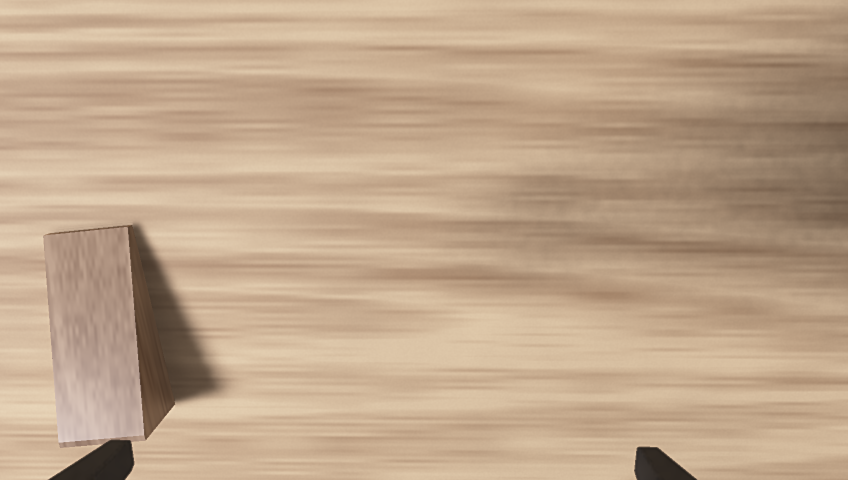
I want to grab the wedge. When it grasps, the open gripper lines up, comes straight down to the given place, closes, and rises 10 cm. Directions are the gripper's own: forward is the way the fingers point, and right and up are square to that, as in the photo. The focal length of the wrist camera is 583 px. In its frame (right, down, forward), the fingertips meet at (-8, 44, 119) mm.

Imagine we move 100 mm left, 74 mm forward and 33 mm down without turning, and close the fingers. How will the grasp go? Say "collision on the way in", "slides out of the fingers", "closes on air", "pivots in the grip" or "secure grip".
secure grip

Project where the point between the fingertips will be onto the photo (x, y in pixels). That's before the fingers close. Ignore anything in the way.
(112, 403)

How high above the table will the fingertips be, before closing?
9 mm
